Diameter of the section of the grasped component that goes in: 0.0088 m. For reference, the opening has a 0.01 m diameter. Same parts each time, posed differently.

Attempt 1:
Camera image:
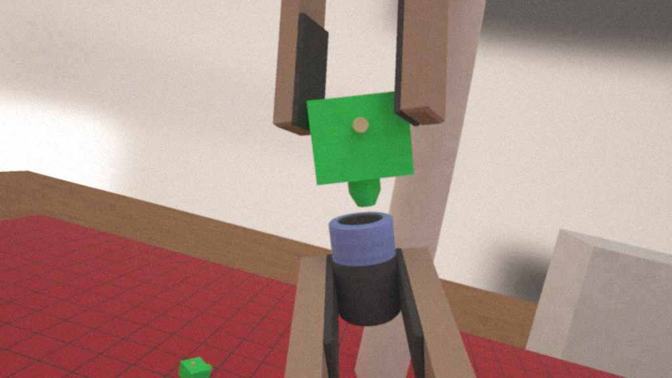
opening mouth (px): (360, 219)
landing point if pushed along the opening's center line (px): (366, 205)
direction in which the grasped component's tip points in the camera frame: [0.11, 0.98, 0.17]
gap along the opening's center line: 0.0001 m

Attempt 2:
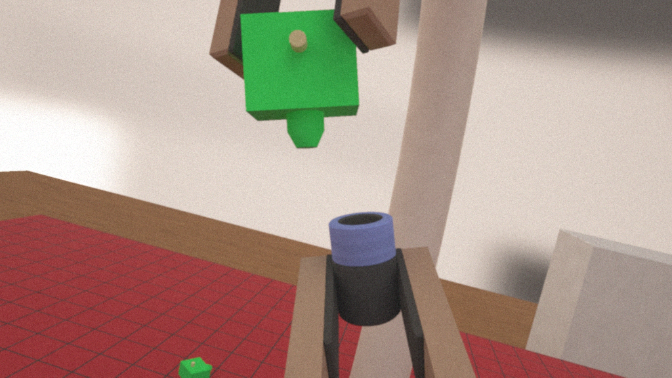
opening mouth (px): (360, 219)
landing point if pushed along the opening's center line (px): (316, 223)
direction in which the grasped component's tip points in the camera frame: [0.05, 1.00, 0.00]
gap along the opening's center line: 0.0183 m

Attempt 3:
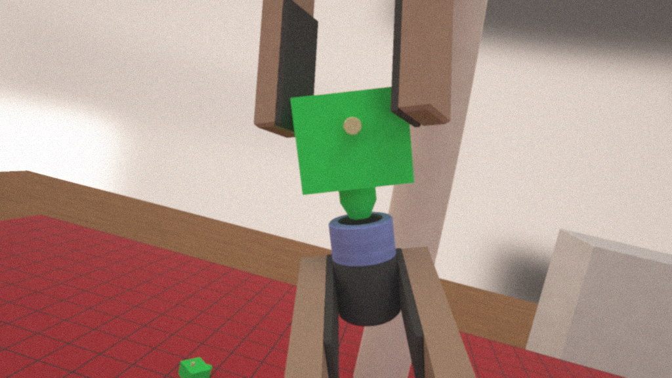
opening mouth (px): (360, 219)
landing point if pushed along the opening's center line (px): (360, 219)
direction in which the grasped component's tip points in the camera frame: [0.11, 0.98, 0.17]
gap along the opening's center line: 0.0006 m

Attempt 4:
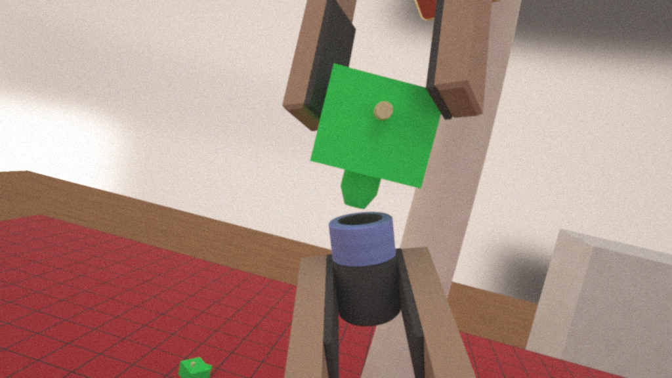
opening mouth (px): (360, 219)
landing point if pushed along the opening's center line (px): (356, 221)
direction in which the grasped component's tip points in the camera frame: [-0.24, 0.97, 0.08]
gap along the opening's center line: 0.0037 m

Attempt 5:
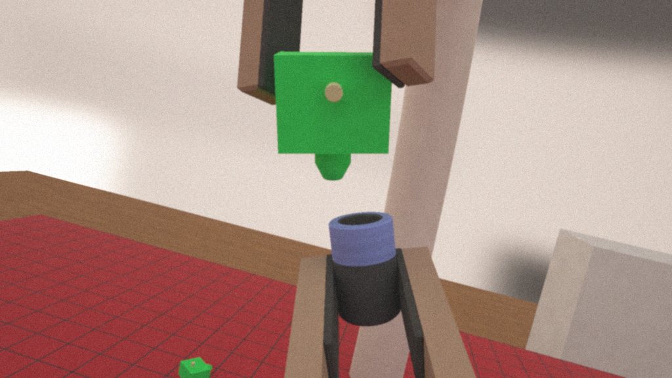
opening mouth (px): (360, 219)
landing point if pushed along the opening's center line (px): (337, 217)
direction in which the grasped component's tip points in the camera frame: [-0.01, 0.94, 0.35]
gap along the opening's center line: 0.0101 m

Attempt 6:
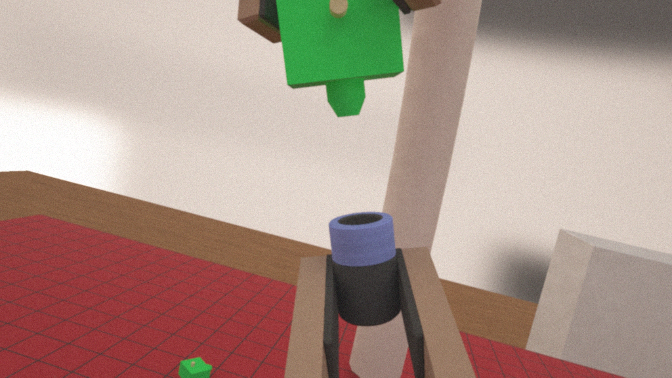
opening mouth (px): (360, 219)
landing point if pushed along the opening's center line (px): (359, 219)
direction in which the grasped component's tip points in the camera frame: [0.11, 0.98, 0.17]
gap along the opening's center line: 0.0244 m

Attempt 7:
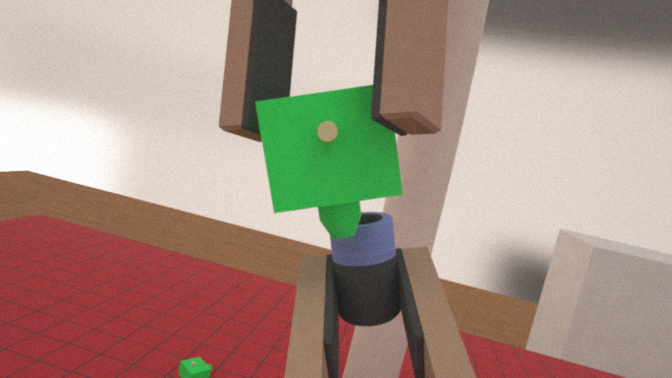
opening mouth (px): (360, 219)
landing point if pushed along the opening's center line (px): (343, 236)
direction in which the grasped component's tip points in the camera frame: [0.14, 0.98, 0.15]
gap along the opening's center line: 0.0002 m

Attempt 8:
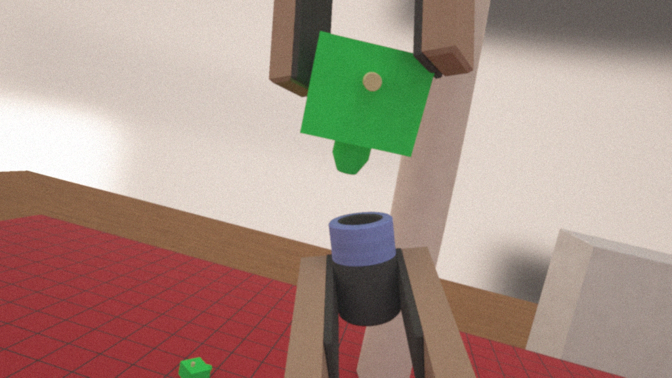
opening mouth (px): (360, 219)
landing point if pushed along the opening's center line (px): (351, 218)
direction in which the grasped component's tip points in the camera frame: [-0.22, 0.93, 0.29]
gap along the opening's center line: 0.0116 m
